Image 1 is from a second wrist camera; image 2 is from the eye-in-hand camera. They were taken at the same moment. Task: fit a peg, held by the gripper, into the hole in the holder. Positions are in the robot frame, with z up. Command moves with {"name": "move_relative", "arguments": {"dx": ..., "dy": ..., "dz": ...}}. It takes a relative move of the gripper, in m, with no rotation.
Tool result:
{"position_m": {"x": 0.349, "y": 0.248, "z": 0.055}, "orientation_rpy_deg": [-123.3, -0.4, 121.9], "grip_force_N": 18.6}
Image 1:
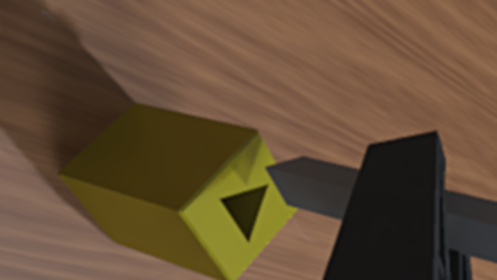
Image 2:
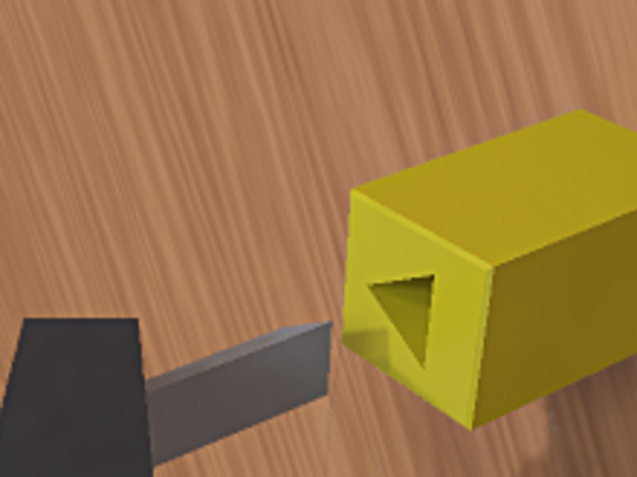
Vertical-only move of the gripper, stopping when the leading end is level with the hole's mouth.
{"name": "move_relative", "arguments": {"dx": 0.000, "dy": 0.000, "dz": -0.006}}
